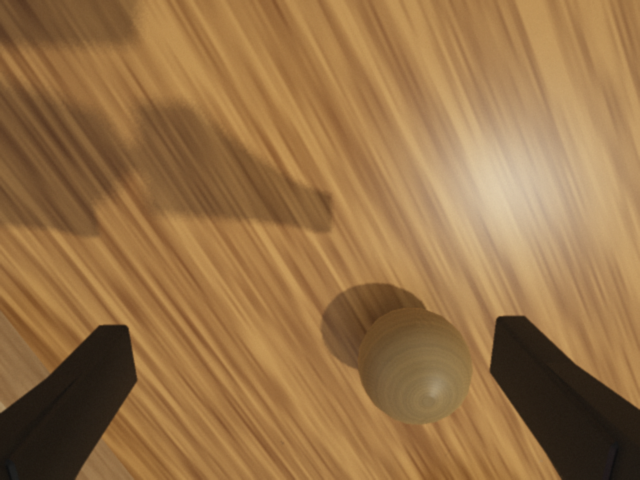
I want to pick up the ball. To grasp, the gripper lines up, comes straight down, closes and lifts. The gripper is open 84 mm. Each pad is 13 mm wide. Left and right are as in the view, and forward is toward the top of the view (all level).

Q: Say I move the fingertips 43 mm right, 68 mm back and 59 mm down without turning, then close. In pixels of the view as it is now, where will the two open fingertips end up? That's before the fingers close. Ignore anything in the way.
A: [316, 414] and [514, 409]

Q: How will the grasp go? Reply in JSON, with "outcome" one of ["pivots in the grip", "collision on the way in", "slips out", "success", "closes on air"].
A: {"outcome": "slips out"}

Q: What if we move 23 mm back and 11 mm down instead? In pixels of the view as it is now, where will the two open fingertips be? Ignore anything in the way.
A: [161, 404] and [464, 396]

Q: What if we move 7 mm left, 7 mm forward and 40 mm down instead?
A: [158, 264] and [419, 259]
